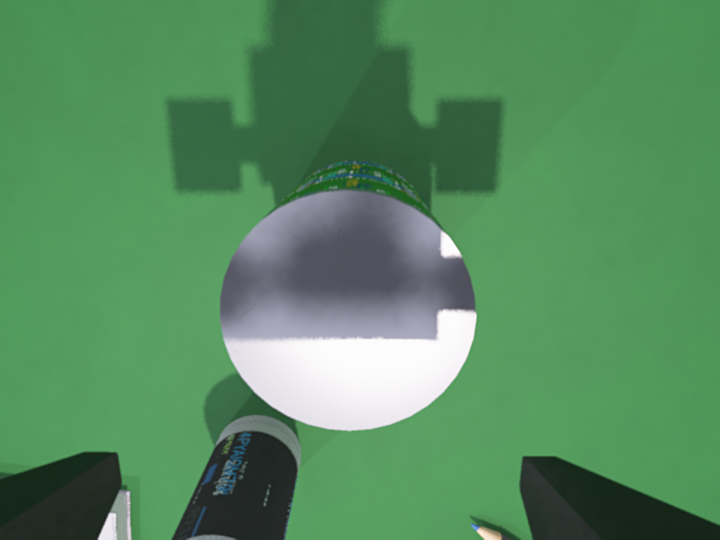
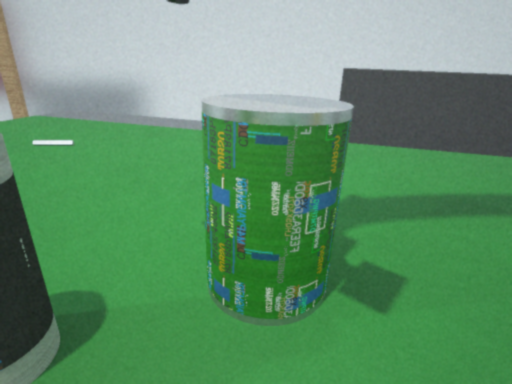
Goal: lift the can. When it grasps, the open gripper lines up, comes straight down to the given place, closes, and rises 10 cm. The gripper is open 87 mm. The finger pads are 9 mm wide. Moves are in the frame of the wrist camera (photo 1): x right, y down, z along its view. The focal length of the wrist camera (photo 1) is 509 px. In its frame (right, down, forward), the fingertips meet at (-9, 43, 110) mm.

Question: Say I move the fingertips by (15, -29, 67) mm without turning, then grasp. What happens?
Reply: A finger hits the can on the way in.

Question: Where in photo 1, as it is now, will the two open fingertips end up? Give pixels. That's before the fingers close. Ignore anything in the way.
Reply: (254, 308) and (503, 310)

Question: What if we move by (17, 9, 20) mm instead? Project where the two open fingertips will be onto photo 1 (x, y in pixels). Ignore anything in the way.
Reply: (223, 472) and (563, 476)

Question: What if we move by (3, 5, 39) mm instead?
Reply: (193, 433) and (489, 436)
